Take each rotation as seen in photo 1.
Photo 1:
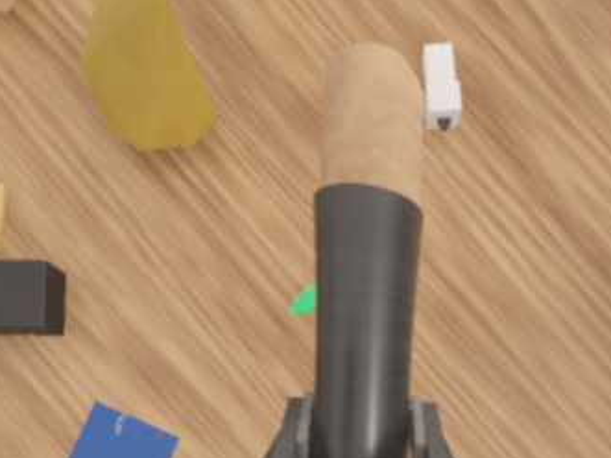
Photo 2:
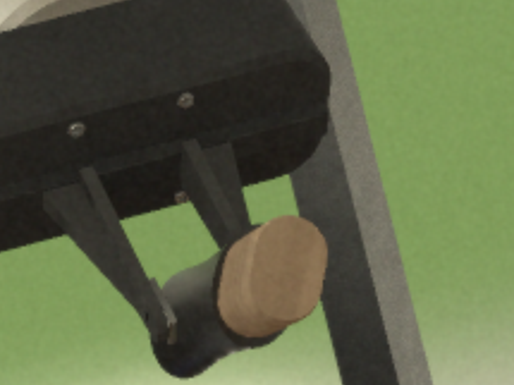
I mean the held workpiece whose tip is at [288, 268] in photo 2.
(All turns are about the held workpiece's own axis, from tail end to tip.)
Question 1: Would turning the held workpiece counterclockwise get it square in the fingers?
No
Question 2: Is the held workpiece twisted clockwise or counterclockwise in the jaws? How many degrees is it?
27 deg counterclockwise
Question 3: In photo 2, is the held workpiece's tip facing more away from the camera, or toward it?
Toward
